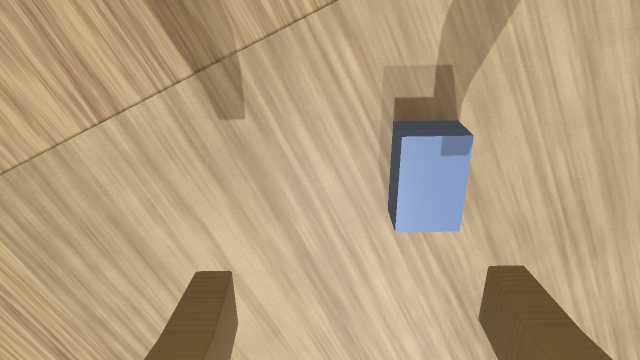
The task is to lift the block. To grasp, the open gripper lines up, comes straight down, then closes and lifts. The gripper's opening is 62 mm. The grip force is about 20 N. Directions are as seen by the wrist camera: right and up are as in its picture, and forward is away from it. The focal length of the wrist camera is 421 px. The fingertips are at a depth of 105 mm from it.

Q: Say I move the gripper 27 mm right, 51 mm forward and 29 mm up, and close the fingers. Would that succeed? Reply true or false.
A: true
